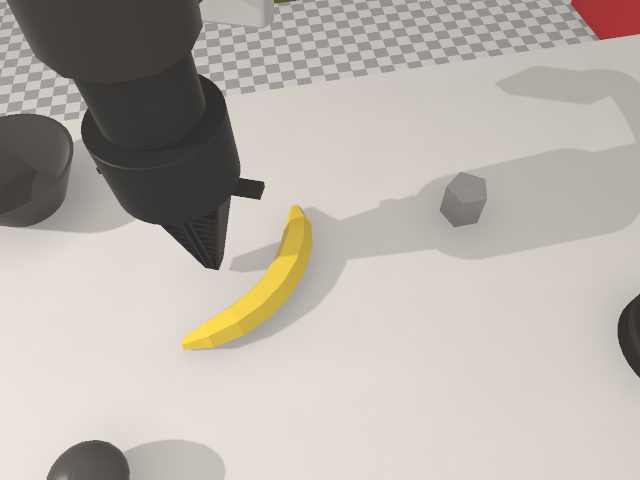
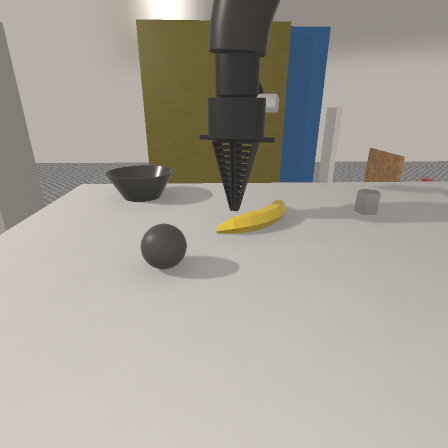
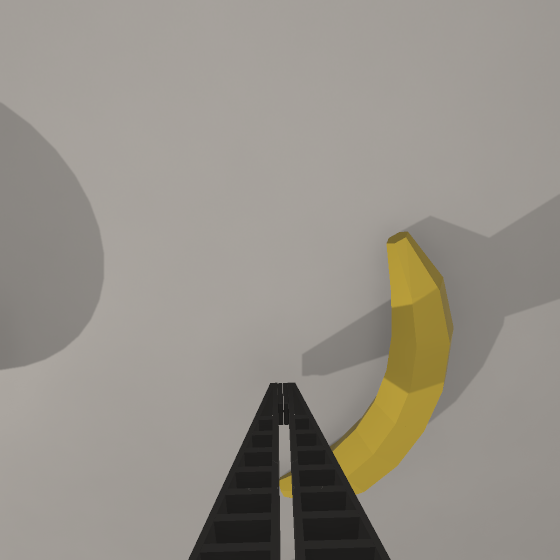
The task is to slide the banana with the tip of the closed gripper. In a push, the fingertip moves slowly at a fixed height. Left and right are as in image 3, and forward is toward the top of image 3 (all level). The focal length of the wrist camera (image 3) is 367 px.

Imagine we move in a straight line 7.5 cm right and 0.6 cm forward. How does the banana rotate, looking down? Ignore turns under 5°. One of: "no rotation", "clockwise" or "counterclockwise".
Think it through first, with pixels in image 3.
The push goes from (282, 393) to (444, 382).
In image 3, it goes mostly right.
The center of mass is at (384, 403).
The push's line passes above the center of mass.
Pushing right, above the center of mass, turns it clockwise.
Answer: clockwise
